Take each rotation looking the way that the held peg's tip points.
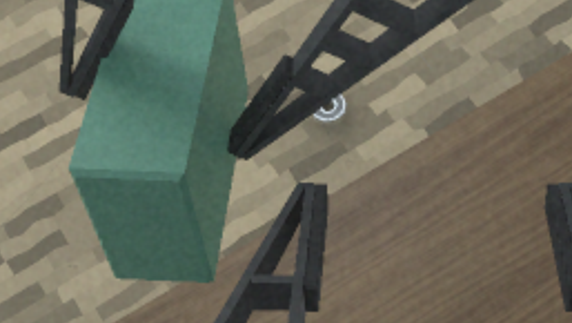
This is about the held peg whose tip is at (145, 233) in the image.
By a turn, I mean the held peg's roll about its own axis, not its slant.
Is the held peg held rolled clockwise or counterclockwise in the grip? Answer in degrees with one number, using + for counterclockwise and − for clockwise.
-32
